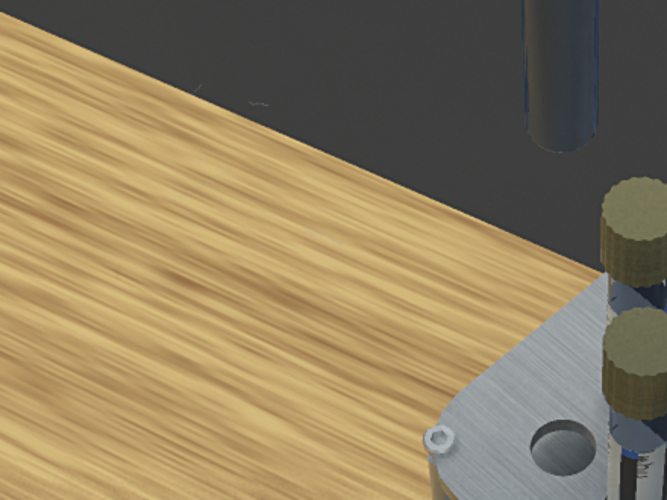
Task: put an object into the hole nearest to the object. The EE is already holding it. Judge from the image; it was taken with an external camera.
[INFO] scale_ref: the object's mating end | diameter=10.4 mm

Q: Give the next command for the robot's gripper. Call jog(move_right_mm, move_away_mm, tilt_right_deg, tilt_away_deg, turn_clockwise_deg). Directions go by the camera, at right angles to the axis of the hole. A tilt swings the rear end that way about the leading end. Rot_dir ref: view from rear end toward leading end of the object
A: jog(-0.2, -0.2, 0, 0, 0)
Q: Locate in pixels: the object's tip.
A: (561, 127)
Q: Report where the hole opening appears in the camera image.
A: (563, 447)
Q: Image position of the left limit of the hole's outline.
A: (530, 447)
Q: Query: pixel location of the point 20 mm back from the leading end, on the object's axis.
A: (560, 31)
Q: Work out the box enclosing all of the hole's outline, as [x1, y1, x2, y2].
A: [530, 419, 596, 475]
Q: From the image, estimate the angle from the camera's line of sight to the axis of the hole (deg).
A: 31 degrees
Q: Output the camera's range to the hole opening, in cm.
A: 38.2 cm
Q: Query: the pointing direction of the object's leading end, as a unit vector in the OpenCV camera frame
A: [0.02, 0.52, 0.85]
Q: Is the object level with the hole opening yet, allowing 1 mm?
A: no
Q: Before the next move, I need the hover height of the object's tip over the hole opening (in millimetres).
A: 88.5 mm
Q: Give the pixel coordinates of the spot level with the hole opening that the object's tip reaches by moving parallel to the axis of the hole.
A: (564, 446)
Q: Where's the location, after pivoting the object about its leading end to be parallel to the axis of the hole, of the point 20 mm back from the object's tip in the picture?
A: (560, 31)
